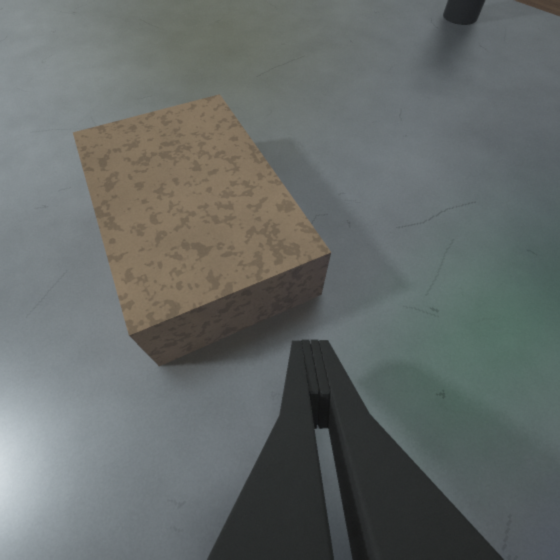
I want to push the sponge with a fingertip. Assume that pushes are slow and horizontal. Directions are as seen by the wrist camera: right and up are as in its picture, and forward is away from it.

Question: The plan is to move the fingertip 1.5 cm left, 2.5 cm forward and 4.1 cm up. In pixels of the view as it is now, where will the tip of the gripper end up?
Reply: [263, 232]

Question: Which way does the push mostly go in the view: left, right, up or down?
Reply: up

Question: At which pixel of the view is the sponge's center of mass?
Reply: [193, 211]

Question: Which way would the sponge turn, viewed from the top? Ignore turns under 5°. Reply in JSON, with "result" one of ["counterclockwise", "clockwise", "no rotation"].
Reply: {"result": "counterclockwise"}

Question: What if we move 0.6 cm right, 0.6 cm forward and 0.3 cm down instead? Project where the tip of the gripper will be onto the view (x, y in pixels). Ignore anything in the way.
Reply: [325, 361]

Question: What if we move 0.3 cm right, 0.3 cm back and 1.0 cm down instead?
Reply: [320, 391]
